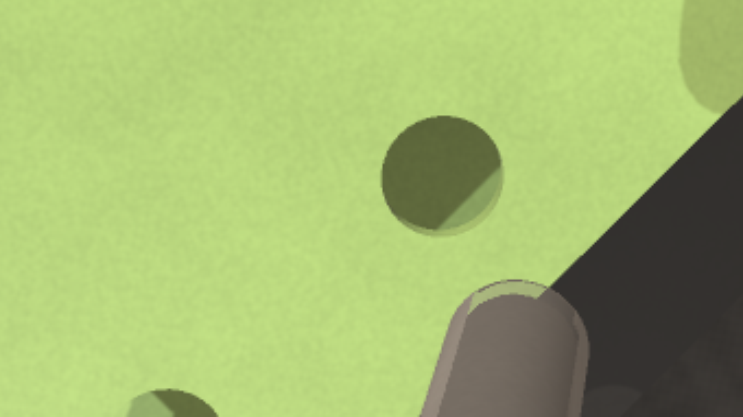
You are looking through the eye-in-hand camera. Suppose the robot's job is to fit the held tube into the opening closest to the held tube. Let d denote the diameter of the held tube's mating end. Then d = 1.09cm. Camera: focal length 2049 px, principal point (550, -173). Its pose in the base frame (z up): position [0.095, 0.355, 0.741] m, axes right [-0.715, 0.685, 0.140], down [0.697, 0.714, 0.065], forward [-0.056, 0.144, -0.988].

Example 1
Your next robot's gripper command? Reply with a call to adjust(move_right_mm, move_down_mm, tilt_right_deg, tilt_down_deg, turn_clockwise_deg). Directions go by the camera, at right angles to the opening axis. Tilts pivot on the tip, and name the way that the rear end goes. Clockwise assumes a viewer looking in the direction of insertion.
adjust(-1.9, -2.6, 12, -5, 0)
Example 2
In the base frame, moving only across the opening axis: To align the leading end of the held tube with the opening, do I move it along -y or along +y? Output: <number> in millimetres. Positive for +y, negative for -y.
-3.2
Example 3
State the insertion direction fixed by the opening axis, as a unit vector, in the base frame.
[0.00, 0.00, -1.00]
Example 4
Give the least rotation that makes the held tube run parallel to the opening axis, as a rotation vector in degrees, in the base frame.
[-5, -13, 0]
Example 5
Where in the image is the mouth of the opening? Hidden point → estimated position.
(442, 176)
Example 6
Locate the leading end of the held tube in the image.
(518, 342)
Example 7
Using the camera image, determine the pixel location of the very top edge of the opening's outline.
(442, 115)
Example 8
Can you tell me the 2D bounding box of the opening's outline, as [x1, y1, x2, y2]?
[381, 116, 503, 236]
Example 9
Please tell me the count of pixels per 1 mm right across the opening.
10.3
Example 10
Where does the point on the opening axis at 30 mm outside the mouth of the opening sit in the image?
(474, 261)
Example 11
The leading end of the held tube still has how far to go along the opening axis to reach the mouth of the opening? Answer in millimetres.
Can't tell exactly when looking along the axis: probably 34 to 55 mm. A look from the side would settle it.
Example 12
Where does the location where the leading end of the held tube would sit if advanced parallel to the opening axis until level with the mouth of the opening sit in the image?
(462, 202)
